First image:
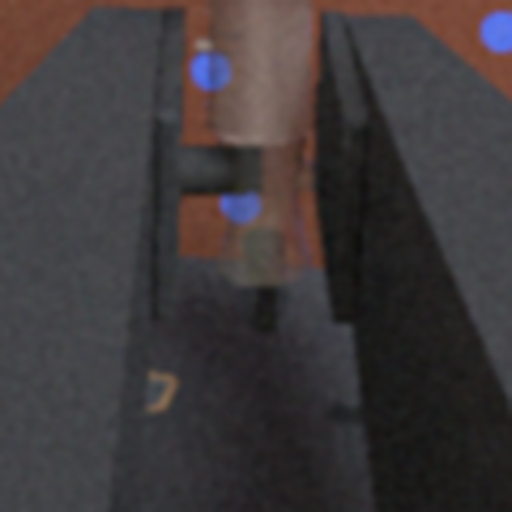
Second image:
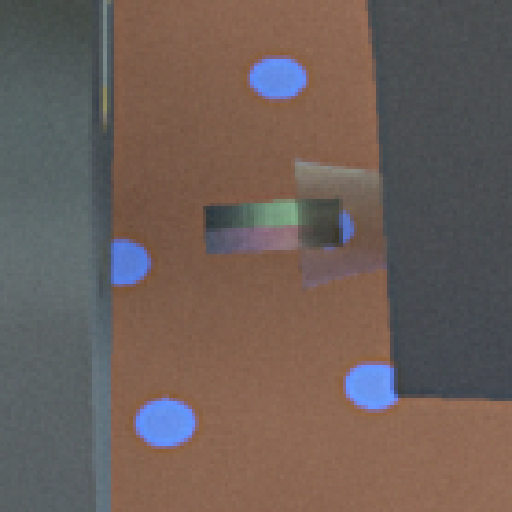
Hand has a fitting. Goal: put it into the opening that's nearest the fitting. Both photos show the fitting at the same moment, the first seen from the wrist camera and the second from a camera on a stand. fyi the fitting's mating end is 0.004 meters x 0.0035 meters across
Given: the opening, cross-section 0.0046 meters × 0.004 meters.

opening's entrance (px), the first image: [348, 413]
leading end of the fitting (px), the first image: [267, 323]
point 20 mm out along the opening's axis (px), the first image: [355, 224]
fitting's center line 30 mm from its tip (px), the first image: [259, 35]
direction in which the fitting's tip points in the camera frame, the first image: [0.04, 0.92, 0.39]
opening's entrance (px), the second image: [102, 294]
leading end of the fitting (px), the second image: [205, 230]
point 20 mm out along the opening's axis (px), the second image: [393, 292]
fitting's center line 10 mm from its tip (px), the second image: [346, 221]
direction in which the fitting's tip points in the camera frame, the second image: [-1.00, 0.06, -0.04]
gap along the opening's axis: 0.0071 m
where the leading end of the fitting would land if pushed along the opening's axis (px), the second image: [104, 230]
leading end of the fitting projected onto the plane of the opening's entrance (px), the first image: [266, 386]

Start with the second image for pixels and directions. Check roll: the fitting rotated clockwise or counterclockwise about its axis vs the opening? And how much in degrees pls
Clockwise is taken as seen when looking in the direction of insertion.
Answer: Can't tell exactly from this view: probably between 5° clockwise and 26° counterclockwise. I'd look again from closer, or from another side.

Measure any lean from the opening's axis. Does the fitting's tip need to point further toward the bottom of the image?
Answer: No

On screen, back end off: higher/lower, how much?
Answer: Higher, 3°

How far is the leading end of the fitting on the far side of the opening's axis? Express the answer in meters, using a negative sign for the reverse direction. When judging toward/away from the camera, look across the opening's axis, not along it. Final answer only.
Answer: 0.0083

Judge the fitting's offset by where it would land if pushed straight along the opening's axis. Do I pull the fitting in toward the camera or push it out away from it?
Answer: Pull it in toward the camera, 8.3 mm.
